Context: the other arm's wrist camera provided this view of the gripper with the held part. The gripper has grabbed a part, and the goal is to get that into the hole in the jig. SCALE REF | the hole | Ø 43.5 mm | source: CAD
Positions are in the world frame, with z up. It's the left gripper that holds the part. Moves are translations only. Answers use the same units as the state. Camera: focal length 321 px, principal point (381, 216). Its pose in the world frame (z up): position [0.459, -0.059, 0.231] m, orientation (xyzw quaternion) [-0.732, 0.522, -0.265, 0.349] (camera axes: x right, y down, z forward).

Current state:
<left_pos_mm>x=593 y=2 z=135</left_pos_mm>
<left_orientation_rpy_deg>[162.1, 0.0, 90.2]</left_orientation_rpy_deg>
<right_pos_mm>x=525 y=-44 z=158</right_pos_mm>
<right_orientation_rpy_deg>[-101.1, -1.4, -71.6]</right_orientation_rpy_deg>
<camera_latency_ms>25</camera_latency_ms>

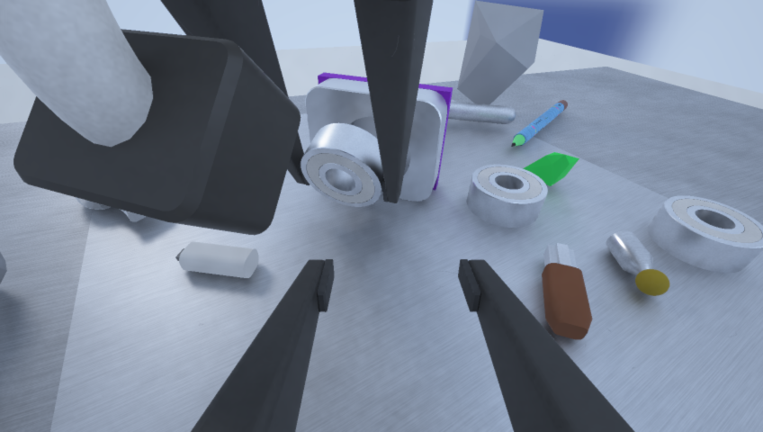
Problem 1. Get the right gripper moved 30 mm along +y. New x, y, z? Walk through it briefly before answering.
Now at x=525 y=-44 z=158
Move by x=0 y=30 z=0
x: 525 + 0 = 525
y: -44 + 30 = -14
z: 158 + 0 = 158
=> x=525 y=-14 z=158
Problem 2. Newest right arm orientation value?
[-101.1, -1.4, -71.6]
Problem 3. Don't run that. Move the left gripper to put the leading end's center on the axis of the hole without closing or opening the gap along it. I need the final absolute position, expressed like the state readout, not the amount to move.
x=593 y=-3 z=128
